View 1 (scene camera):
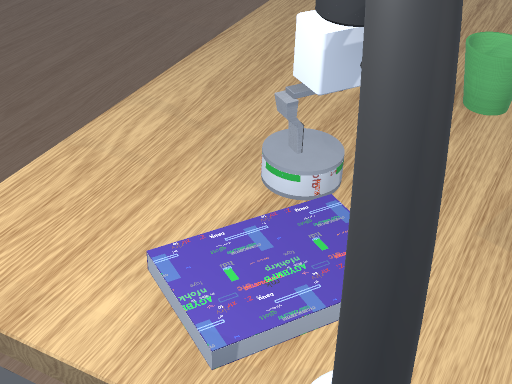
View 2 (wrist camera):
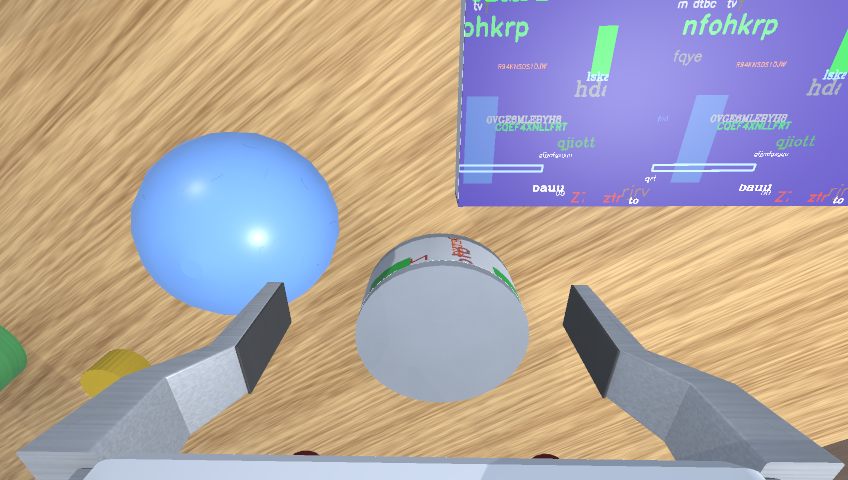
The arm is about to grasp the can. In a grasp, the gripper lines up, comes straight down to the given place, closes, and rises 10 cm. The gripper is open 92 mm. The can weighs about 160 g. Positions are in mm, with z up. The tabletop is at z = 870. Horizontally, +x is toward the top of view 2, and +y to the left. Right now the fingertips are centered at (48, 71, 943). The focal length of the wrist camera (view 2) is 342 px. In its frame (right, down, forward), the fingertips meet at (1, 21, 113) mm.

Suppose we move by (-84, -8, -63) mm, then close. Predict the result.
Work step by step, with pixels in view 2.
Open fingertips: (363, 356) and (516, 358)
Their height above the table: 10 mm
Way in: clear.
The fingers overlap it by 25 mm from their tips.
They meet a corner or a slope.
That's too steep for friction to hold.
Answer: It slips out as the fingers close.

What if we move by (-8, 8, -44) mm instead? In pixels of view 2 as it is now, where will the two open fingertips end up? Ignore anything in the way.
(309, 260) and (510, 262)

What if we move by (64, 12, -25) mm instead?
(245, 90) and (535, 91)

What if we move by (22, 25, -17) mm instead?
(224, 222) and (487, 224)

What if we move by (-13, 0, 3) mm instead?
(291, 338) and (563, 341)

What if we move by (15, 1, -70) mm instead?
(333, 195) and (518, 197)

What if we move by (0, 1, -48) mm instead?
(325, 241) and (526, 242)

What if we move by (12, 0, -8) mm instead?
(290, 260) and (564, 263)

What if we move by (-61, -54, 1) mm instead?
(446, 430) and (676, 433)
